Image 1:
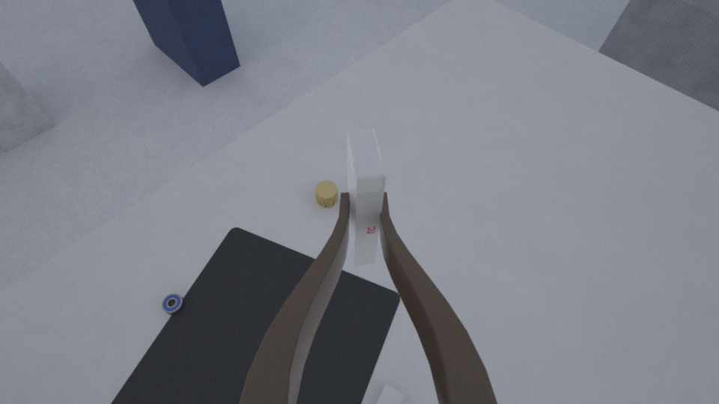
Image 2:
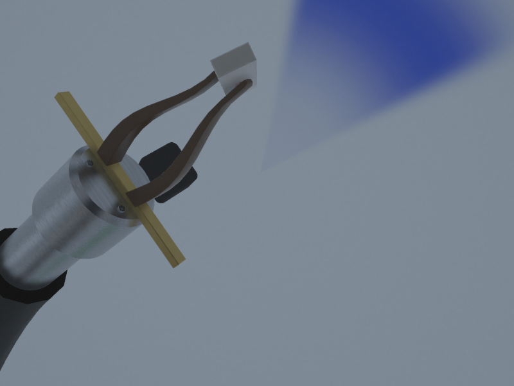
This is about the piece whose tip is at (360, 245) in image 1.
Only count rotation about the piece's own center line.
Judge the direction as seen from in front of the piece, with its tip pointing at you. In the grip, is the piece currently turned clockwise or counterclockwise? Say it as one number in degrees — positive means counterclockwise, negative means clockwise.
-9
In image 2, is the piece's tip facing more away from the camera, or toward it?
toward
